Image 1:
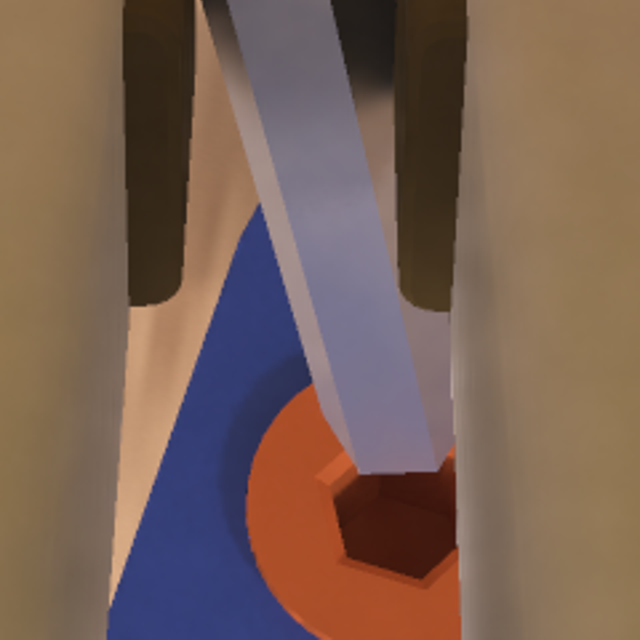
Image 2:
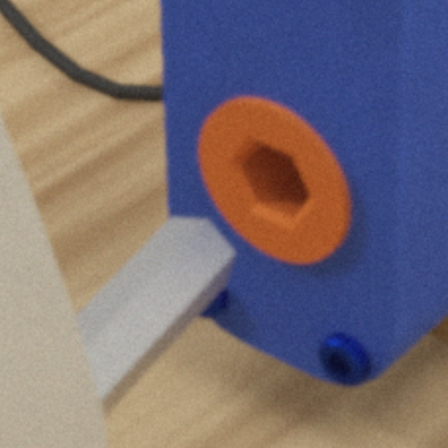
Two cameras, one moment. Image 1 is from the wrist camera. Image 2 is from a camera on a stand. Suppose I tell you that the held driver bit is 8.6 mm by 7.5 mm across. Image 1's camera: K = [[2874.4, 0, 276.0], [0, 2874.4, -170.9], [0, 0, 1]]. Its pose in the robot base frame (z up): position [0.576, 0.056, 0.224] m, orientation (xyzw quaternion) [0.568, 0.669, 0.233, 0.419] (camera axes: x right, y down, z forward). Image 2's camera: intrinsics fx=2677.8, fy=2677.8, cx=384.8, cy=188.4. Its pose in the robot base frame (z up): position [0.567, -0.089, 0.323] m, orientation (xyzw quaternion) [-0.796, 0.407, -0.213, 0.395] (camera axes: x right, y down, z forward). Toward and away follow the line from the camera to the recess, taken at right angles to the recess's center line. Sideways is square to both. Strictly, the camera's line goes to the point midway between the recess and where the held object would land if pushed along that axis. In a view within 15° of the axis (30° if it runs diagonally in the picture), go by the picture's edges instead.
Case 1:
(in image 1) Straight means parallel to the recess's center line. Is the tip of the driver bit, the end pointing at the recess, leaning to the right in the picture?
Yes
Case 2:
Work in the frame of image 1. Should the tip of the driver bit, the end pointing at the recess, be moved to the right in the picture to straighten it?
No
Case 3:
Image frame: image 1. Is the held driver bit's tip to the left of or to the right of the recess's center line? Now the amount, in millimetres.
left, 1 mm
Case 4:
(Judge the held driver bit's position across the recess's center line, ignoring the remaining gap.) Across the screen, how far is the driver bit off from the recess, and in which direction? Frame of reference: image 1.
1 mm to the left
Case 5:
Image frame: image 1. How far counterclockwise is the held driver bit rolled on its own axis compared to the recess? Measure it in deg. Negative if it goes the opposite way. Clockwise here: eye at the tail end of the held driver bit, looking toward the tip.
16.2
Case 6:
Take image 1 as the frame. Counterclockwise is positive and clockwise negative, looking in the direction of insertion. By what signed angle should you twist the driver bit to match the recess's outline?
-16.2°
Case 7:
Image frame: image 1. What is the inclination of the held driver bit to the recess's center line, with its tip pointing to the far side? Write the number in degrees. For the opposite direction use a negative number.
-1.1
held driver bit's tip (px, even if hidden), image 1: [399, 414]
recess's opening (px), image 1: [402, 502]
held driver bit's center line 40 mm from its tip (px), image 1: [307, 38]
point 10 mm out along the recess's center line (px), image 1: [409, 437]
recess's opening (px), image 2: [270, 183]
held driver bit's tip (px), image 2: [201, 247]
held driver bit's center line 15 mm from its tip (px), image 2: [122, 332]
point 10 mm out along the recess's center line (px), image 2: [209, 231]
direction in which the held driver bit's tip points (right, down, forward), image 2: [0.45, -0.52, 0.72]
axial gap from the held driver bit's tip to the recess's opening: 12 mm
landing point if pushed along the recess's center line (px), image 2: [276, 188]
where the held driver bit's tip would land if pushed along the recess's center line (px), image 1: [391, 495]
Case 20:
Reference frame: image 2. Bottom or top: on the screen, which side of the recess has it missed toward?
bottom
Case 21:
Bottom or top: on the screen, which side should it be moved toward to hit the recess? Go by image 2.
top
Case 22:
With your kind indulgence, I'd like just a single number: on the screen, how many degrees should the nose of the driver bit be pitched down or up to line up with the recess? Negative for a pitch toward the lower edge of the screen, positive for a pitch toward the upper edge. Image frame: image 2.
-6.2°
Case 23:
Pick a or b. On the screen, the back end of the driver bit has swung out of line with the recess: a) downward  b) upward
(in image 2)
a
